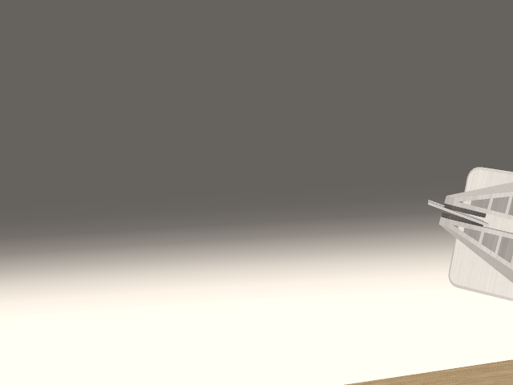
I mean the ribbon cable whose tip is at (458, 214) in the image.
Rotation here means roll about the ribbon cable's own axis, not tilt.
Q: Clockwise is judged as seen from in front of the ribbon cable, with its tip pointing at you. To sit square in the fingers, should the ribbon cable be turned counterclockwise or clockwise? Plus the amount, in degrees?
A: Counterclockwise, 6 degrees

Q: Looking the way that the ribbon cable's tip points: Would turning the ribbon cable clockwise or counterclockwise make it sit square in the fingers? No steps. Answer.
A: Clockwise

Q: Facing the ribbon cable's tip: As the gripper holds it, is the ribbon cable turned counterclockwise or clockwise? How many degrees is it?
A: Clockwise, 6 degrees
